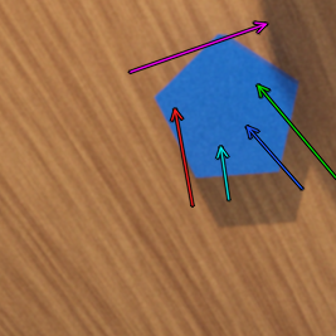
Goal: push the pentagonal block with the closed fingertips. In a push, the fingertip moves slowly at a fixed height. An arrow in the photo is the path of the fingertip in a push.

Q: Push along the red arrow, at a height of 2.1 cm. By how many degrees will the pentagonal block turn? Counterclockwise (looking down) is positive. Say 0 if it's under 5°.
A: -38
